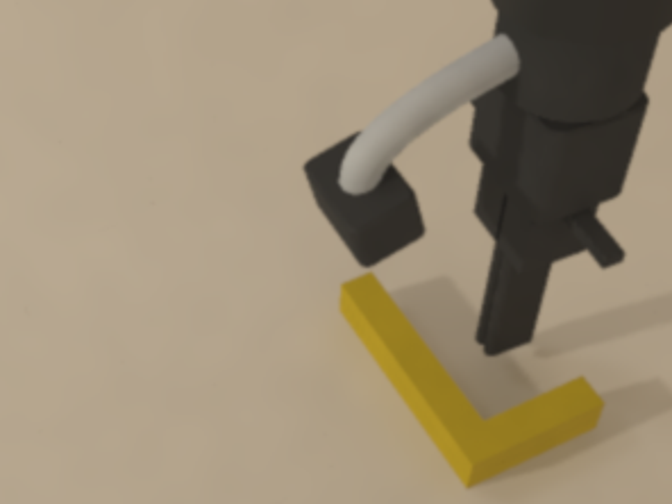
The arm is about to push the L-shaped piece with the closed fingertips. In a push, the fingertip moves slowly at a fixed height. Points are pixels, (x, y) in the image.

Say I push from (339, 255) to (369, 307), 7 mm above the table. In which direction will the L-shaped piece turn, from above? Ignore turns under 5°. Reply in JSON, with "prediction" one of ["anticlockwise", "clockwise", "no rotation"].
{"prediction": "no rotation"}
